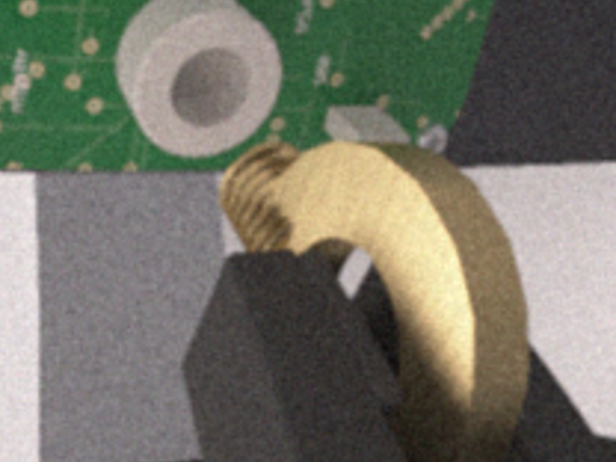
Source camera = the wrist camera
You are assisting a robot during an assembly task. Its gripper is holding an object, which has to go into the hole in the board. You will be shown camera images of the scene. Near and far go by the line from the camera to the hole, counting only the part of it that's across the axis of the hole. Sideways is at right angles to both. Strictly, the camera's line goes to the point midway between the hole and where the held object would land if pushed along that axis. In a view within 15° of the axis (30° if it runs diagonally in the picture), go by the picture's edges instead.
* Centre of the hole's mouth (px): (211, 88)
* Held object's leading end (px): (261, 180)
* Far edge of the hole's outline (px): (232, 116)
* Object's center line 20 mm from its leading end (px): (351, 330)
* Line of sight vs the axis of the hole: 35°
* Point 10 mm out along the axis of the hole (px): (243, 129)
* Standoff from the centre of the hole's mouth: 17.9 mm
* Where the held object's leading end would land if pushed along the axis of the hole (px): (202, 97)
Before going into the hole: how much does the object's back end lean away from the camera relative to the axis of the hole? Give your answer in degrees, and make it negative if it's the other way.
4
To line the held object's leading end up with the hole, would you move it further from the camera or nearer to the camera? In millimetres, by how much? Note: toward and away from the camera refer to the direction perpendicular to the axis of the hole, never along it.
Nearer, 0.2 mm
